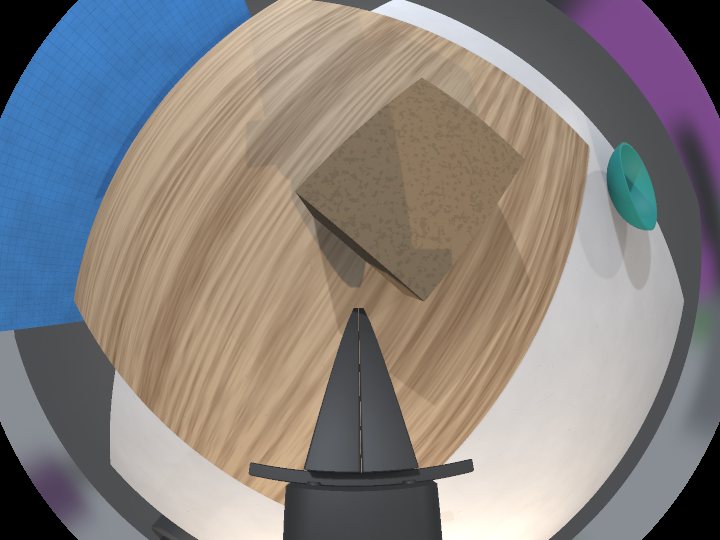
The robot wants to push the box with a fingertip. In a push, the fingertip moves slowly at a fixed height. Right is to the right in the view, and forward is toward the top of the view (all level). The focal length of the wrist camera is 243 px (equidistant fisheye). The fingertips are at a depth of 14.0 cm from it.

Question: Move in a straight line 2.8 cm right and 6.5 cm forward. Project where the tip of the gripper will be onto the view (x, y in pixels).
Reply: (404, 203)

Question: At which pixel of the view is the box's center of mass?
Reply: (416, 183)

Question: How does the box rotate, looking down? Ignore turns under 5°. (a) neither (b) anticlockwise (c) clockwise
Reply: a

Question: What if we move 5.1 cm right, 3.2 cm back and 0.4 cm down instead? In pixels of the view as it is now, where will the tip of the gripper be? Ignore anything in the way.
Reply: (438, 357)

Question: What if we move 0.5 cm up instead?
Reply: (358, 313)

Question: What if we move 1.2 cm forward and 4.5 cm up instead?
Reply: (358, 297)

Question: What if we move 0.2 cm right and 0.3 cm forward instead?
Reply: (362, 307)
